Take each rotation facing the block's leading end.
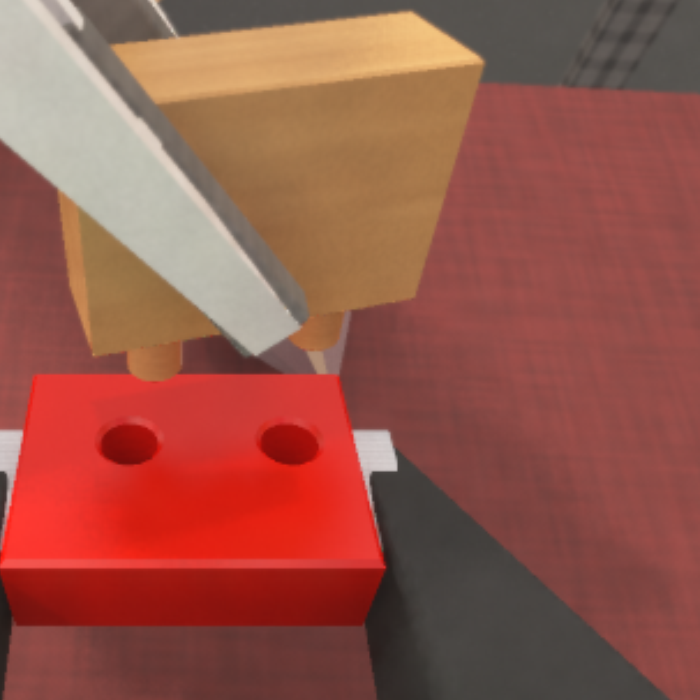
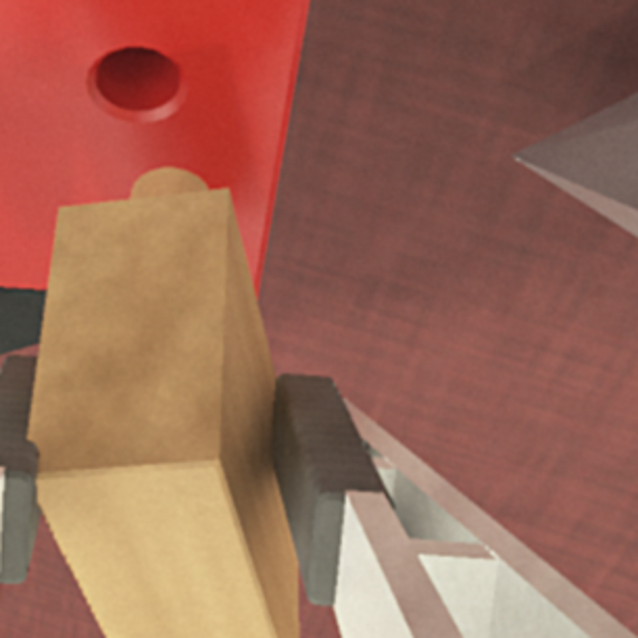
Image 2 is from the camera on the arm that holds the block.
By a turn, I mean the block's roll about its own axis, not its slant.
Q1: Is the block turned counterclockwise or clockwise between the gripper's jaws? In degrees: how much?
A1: clockwise, 16 deg
